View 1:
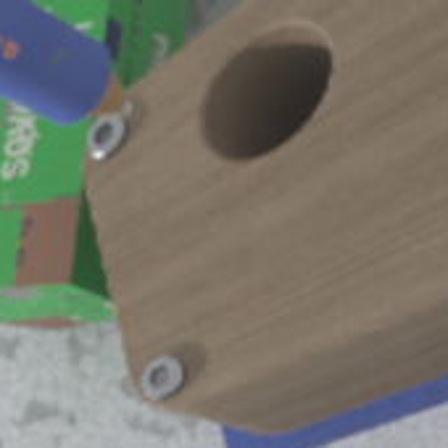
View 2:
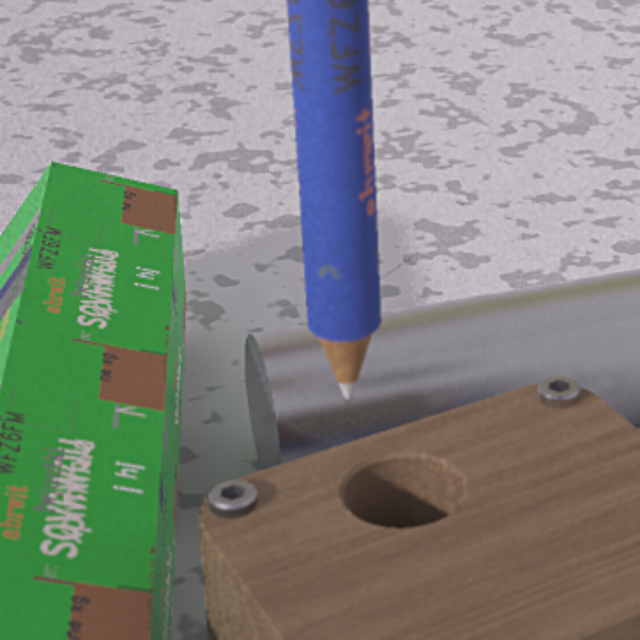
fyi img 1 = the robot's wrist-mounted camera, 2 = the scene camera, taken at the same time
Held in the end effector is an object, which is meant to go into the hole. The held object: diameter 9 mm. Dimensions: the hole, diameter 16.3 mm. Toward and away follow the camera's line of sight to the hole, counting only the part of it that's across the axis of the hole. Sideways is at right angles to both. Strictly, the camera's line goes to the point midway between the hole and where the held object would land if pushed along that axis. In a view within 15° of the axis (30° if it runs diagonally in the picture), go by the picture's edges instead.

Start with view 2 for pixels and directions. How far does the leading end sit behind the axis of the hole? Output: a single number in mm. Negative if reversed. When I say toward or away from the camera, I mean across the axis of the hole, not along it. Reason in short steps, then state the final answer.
View 2: leading end at x=348, y=396, hole at x=403, y=488
View 1: leading end at x=129, y=110, hole at x=262, y=92
Let g be the gap along the axis, d the offset away from view 2's camera, and s the offset to the right in view 2
s ≈ -6.9 mm
In view 2 it looks 11.7 mm out along the axis: 0.81 g + 0.58 d + 0.01 s = 11.7
In view 1 it looks 9.7 mm across the axis (down is positive): -0.77 d - 0.64 s = 9.7
Solving: g = 19.4 mm, d = -6.9 mm
=> -6.9
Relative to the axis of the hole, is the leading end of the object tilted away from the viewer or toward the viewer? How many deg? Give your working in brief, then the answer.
If it were straight, the object would be seen about 57° from end-on
It's seen about 55° from end-on
Its rear end leans 57 - 55 = 2° toward the viewer, so its leading end points away from the viewer
=> away, 2°
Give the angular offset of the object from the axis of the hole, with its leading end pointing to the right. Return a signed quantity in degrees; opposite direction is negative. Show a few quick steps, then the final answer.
Leading end at x=348, y=396
50 mm back along its center line: x=329, y=30
If it were straight, that would be at x=336, y=23
The difference has a component of 6.8 px to the left
At about 8.94 px/mm, that's 6.8 / 8.94 = 0.8 mm
Its rear end leans asin(0.8 / 50) = 1° that way, so its leading end points to the right
=> +1
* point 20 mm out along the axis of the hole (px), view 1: x=191, y=34
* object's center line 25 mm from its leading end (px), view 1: x=5, y=45
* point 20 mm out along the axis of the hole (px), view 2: x=401, y=361
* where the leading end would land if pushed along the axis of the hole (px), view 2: x=352, y=522
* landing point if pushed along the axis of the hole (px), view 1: x=201, y=156
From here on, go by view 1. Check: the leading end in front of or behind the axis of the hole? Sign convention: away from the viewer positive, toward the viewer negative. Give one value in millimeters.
+1.4
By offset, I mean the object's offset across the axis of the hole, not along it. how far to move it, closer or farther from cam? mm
closer, 1.4 mm
